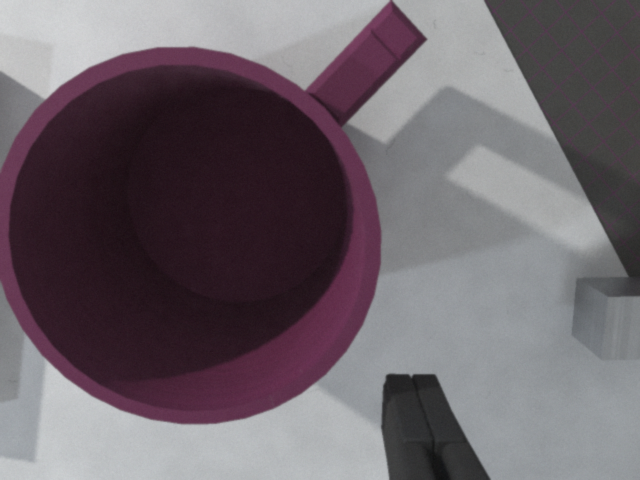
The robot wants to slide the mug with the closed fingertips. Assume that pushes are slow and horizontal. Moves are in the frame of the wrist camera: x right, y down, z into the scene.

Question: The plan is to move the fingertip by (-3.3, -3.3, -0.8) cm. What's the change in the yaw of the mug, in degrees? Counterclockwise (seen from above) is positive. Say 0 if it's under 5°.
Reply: 0
